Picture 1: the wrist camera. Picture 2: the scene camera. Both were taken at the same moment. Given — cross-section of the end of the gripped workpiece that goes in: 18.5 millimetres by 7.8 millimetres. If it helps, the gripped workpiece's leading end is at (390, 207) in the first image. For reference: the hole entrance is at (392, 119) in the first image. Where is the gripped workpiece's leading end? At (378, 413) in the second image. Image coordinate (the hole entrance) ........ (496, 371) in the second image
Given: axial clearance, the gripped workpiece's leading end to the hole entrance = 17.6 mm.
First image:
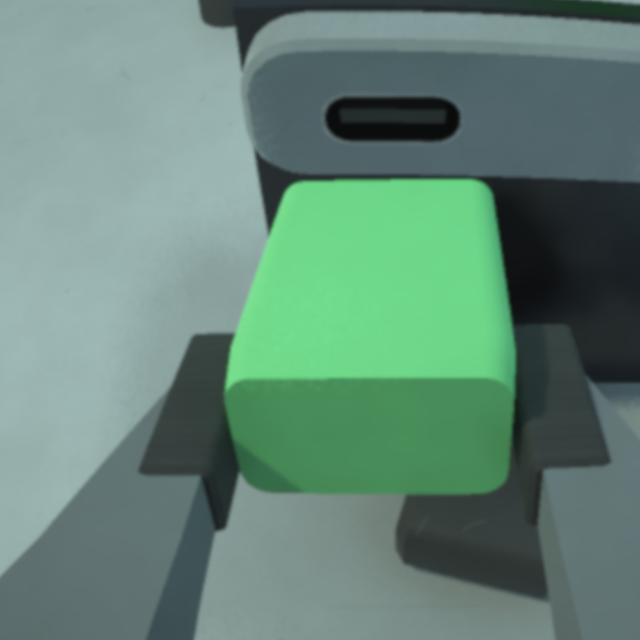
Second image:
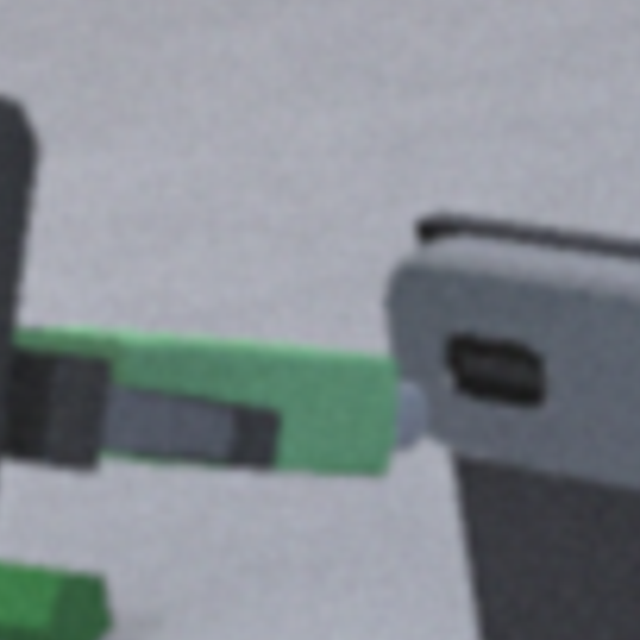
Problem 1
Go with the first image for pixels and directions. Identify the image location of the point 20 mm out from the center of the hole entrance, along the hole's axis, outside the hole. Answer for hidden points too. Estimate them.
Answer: (389, 221)
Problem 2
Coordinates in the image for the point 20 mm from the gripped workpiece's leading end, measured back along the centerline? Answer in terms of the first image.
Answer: (382, 293)
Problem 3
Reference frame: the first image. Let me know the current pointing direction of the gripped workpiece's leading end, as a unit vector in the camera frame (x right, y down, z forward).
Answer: [-0.02, -0.60, 0.80]
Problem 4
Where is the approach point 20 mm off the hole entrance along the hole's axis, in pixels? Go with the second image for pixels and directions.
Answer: (361, 418)
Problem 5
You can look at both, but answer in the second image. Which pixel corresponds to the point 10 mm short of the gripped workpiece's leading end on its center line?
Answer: (307, 408)
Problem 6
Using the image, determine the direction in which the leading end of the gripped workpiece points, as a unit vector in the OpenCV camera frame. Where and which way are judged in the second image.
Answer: [0.74, 0.02, 0.68]
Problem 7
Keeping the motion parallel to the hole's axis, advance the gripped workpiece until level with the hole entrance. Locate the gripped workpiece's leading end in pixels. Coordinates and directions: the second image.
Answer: (497, 371)
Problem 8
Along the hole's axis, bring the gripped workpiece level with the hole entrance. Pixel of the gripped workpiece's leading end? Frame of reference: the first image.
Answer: (393, 119)
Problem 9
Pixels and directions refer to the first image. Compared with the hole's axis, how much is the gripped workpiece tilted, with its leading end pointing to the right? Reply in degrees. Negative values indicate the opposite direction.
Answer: 1.8
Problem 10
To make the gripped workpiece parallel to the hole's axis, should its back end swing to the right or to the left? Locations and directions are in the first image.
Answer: right
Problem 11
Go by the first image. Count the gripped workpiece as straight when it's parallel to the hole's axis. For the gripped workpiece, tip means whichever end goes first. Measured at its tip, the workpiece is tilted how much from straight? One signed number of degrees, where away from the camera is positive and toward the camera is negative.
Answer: +18.9°
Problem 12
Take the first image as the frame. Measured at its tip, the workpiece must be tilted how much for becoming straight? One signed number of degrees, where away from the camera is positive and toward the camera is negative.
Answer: -18.9°
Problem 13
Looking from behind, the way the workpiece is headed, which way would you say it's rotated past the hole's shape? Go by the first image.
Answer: Counterclockwise.
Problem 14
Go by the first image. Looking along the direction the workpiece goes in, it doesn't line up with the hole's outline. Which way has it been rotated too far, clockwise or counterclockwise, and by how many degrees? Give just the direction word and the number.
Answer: counterclockwise 2.2
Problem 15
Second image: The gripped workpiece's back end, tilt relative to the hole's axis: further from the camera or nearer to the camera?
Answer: nearer
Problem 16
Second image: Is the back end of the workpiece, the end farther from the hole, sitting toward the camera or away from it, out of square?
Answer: Toward the camera
